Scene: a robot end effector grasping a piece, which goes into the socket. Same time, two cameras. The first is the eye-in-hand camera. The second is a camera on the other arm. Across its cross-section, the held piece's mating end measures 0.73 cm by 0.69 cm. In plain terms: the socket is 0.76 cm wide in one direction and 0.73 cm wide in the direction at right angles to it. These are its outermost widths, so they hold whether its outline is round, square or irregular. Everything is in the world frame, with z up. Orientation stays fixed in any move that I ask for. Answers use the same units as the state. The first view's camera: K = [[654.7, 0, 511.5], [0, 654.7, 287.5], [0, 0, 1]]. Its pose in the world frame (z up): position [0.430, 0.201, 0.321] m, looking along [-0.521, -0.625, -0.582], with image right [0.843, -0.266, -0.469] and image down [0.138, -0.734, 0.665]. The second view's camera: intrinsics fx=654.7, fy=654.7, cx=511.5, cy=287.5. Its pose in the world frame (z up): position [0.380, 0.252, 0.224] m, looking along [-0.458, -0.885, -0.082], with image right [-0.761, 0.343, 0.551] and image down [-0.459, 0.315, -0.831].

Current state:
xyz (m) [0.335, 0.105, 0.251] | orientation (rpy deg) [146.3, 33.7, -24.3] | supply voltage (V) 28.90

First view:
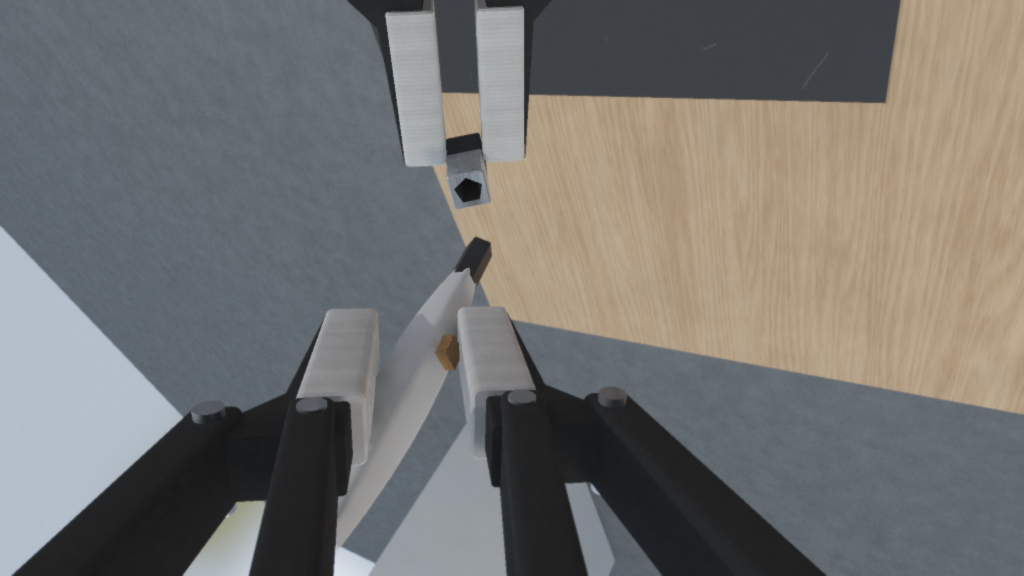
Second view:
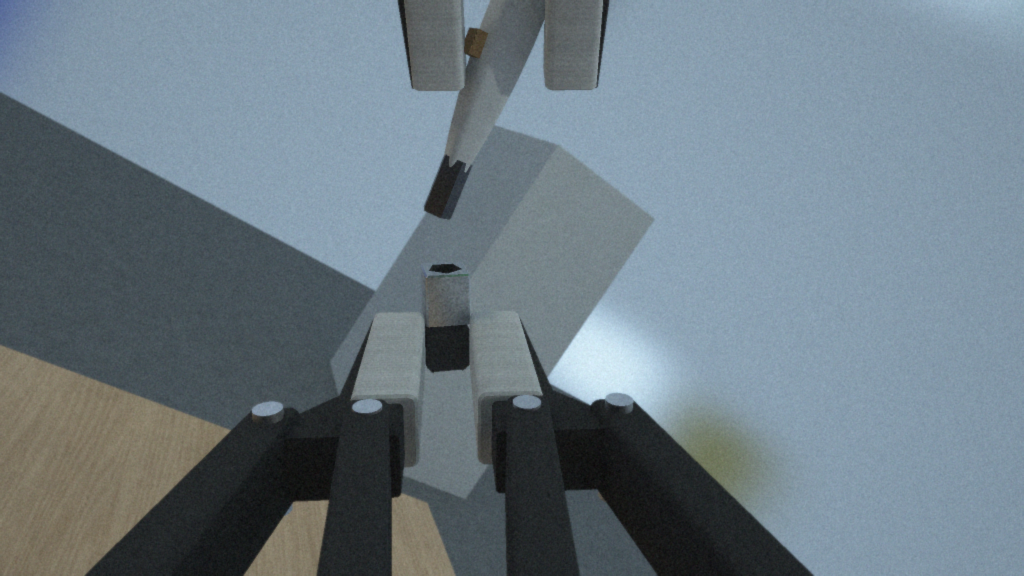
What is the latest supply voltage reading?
28.90 V
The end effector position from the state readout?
[0.335, 0.105, 0.251]
